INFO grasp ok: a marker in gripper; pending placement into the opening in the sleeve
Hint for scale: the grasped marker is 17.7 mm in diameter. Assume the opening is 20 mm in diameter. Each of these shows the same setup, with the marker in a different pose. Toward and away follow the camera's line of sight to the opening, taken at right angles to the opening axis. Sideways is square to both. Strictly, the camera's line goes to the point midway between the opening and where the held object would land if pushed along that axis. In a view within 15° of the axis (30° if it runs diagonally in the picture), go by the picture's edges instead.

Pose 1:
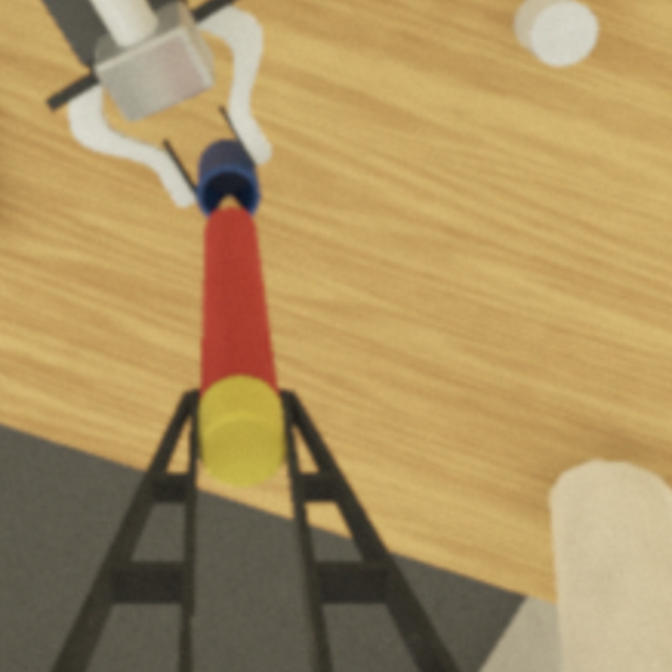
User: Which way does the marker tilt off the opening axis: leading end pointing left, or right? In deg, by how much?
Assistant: 0°

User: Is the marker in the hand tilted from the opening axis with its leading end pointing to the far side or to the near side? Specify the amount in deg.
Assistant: 0°

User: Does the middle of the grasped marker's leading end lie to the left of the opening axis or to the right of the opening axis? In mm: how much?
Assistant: 0.0 mm

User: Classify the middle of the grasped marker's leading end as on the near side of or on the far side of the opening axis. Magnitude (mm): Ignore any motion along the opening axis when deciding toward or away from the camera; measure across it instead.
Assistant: 0.0 mm
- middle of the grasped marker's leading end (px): [228, 197]

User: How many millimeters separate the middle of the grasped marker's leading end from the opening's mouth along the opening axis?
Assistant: Can't tell exactly at this size: about 0 to 28 mm. A closer look would settle it.

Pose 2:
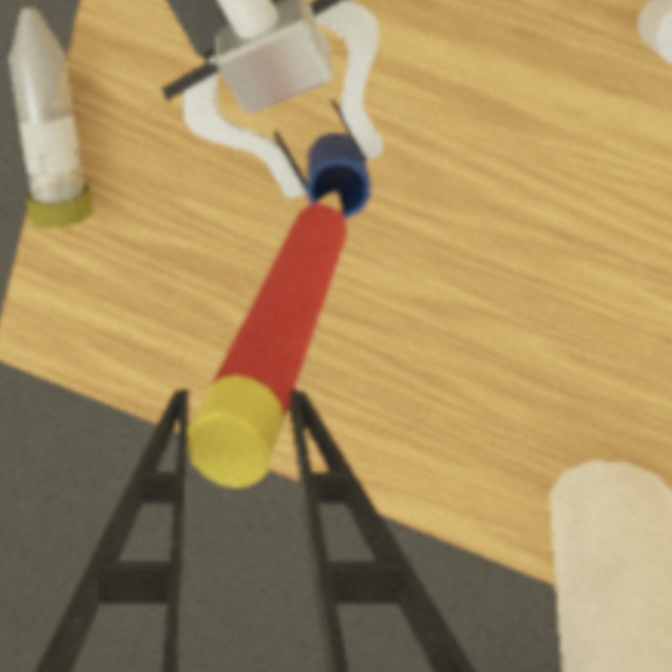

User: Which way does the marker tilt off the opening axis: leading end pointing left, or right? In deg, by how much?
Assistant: 11° right

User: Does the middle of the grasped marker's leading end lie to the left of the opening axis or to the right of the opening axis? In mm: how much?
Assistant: 1.3 mm left

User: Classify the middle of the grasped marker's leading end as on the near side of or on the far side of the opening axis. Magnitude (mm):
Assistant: 2.1 mm to the near side
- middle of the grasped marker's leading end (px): [335, 193]

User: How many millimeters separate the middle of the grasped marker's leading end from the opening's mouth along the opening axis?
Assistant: Can't tell exactly at this size: about 5 to 37 mm. A closer look would settle it.

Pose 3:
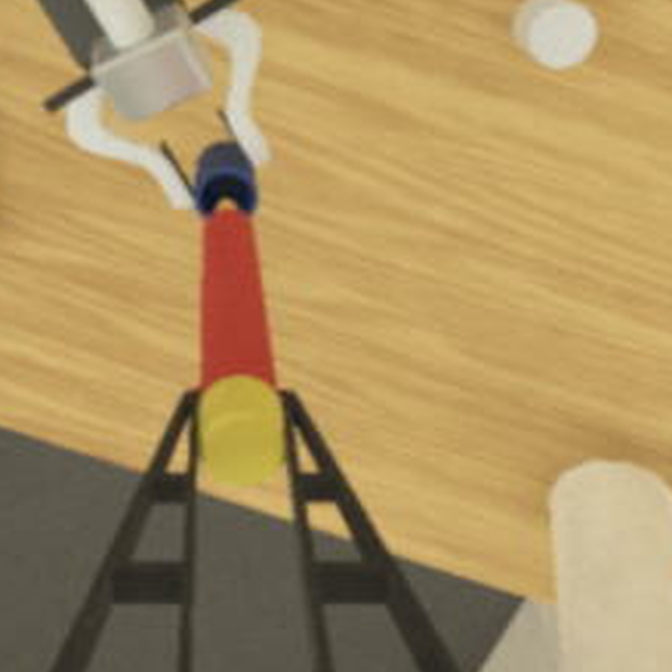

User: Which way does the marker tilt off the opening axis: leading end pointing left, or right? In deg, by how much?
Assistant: 0°

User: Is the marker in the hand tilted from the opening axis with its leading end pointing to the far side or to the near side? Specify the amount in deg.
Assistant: 0°

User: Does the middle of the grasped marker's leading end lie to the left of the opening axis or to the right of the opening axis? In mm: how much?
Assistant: 0.1 mm left

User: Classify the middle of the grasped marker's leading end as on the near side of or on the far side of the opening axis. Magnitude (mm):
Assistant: 0.1 mm to the far side
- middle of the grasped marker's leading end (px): [226, 198]

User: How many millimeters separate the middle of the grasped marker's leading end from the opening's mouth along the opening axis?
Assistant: Can't tell exactly at this size: about 0 to 27 mm. A closer look would settle it.

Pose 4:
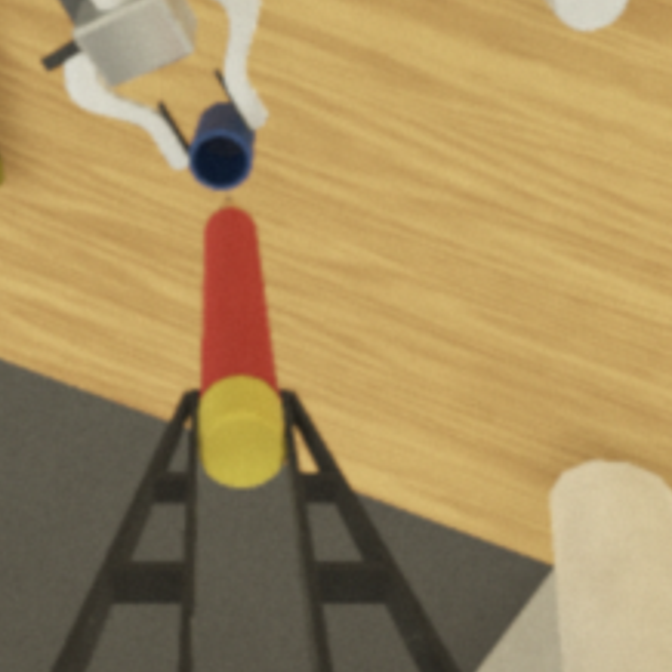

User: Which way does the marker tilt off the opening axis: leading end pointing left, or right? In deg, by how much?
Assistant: 4° left

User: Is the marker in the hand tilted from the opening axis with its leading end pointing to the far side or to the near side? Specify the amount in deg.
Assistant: 4° to the far side

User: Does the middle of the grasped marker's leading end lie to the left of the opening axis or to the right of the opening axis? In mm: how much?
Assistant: 5.3 mm right

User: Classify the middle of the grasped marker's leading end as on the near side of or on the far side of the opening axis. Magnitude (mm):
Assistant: 12.6 mm to the far side
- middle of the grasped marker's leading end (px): [228, 197]

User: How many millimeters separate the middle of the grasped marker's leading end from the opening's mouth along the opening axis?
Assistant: Can't tell exactly at this size: about 0 to 29 mm. A closer look would settle it.

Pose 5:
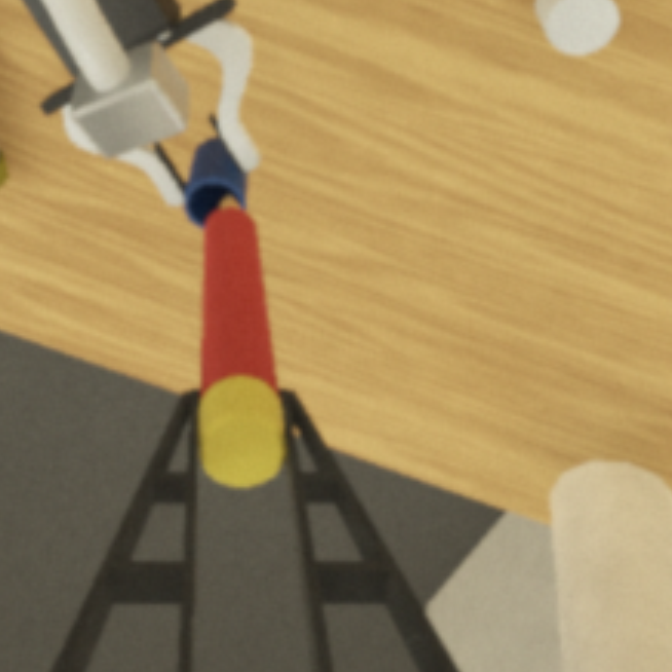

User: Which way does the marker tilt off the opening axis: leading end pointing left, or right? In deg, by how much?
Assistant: 3° left

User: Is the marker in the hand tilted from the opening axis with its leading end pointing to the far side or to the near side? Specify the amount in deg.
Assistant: 11° to the far side

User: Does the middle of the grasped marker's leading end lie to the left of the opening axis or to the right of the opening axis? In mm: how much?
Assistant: 5.0 mm right

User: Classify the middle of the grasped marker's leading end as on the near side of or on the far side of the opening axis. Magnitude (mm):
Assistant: 9.0 mm to the near side
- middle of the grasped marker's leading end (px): [228, 197]
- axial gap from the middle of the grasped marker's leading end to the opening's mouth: 7.3 mm

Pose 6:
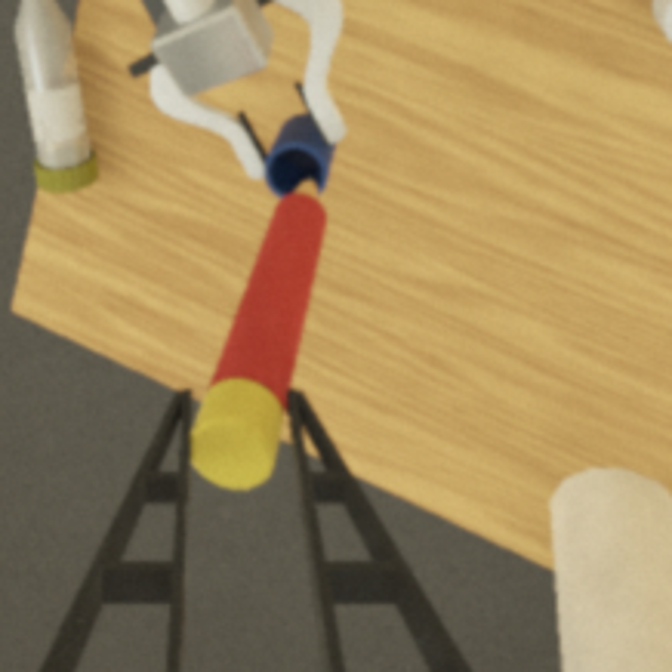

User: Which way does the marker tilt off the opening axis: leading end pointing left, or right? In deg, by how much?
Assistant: 0°

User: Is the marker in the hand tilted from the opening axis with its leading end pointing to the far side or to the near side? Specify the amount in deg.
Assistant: 0°

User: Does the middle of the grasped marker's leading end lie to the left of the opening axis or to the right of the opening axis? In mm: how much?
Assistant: 6.2 mm right

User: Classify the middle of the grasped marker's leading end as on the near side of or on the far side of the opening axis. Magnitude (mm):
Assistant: 1.8 mm to the near side
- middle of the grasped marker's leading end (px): [311, 179]

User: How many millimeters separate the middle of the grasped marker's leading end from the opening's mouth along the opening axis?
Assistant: Can't tell exactly at this size: about 1 to 32 mm. A closer look would settle it.

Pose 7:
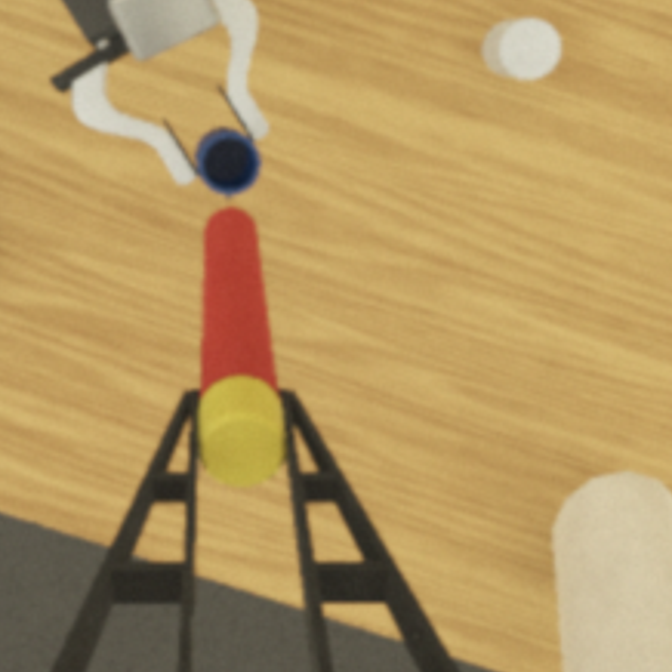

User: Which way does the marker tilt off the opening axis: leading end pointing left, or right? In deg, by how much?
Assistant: 3° right

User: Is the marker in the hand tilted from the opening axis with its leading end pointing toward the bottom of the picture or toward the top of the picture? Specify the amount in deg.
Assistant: 13° up

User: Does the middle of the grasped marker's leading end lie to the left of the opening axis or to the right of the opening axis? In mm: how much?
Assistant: 0.9 mm left

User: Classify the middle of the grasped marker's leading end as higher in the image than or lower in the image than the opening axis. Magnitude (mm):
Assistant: 11.5 mm lower
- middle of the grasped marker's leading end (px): [228, 197]

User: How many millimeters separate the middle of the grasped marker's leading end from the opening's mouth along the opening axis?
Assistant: Can't tell exactly from nearly end-on: about 4 to 36 mm. A look from the side would help.

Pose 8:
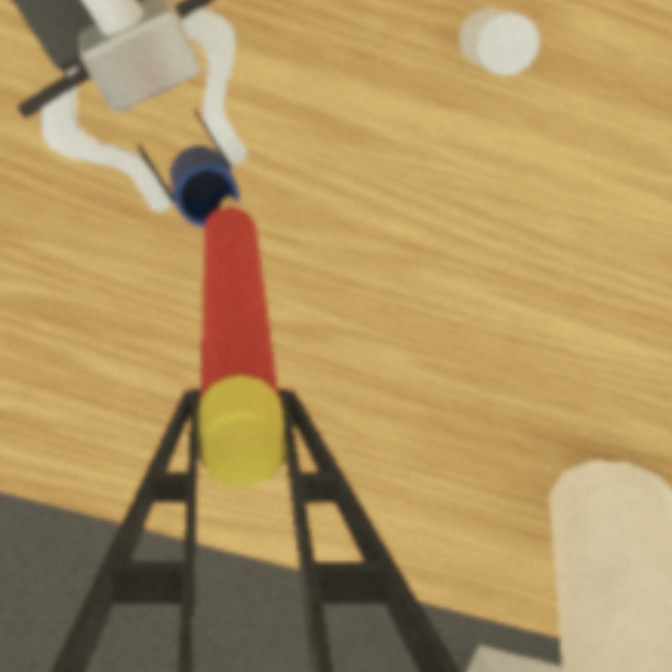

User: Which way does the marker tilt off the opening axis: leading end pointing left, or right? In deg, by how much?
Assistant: 7° right

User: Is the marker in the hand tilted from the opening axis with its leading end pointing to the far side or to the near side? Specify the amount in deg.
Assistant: 2° to the near side

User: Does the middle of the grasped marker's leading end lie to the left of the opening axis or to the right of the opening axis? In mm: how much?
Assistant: 7.2 mm right

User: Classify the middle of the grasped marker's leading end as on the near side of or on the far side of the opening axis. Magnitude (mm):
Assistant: 3.3 mm to the far side
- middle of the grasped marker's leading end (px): [228, 197]

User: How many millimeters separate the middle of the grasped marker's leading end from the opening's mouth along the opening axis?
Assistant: Can't tell exactly at this size: about 0 to 28 mm. A closer look would settle it.
